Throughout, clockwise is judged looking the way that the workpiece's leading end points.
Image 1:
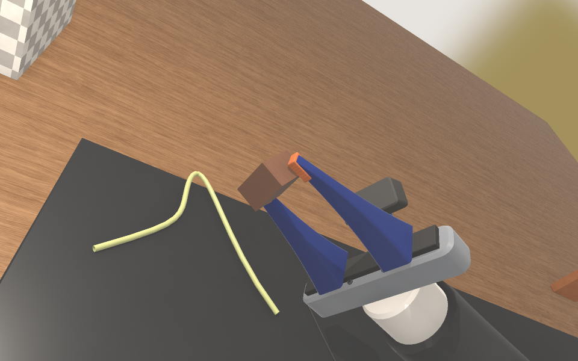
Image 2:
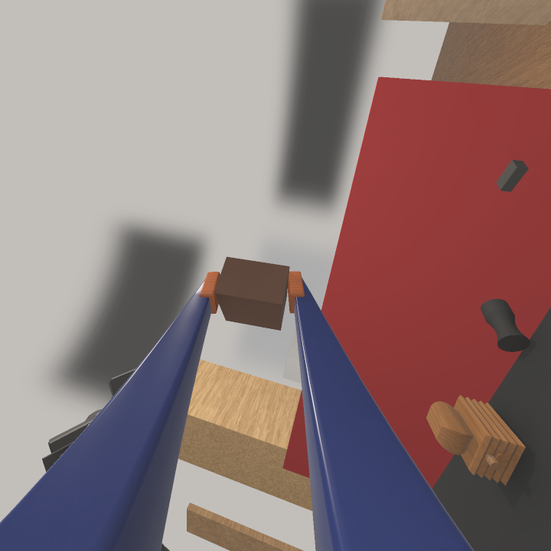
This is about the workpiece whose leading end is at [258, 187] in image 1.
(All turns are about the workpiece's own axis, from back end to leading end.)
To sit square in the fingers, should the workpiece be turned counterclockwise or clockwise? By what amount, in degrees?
Counterclockwise, 11°
